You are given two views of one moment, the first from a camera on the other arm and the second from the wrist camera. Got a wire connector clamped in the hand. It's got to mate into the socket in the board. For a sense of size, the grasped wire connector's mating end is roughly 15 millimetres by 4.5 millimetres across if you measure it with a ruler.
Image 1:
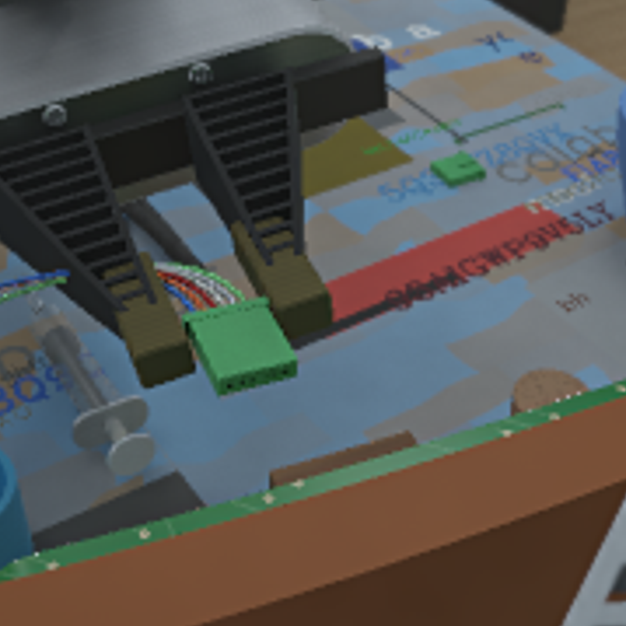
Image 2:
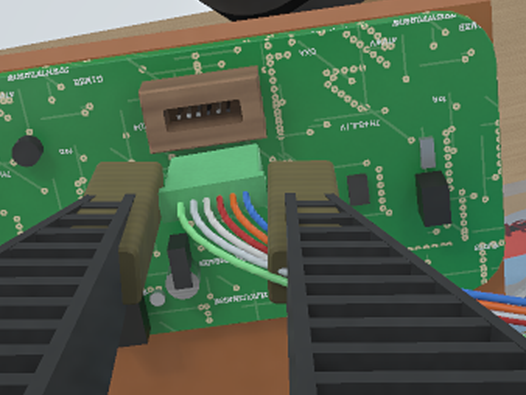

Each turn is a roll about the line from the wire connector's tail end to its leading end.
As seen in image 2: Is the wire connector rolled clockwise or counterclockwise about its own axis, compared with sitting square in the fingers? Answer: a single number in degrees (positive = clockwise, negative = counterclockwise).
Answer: -9
